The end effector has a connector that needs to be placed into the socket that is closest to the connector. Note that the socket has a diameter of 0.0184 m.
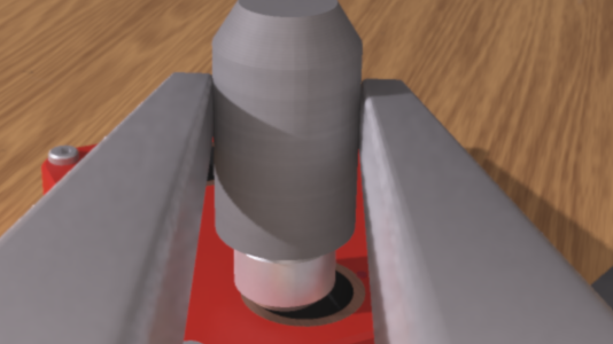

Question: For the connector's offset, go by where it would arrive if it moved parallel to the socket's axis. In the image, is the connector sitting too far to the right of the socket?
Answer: No

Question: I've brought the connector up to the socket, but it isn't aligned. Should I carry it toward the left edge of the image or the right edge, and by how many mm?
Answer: The right edge, 3.3 mm

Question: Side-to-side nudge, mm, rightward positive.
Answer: 3.3 mm

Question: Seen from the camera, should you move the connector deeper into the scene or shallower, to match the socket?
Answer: Deeper
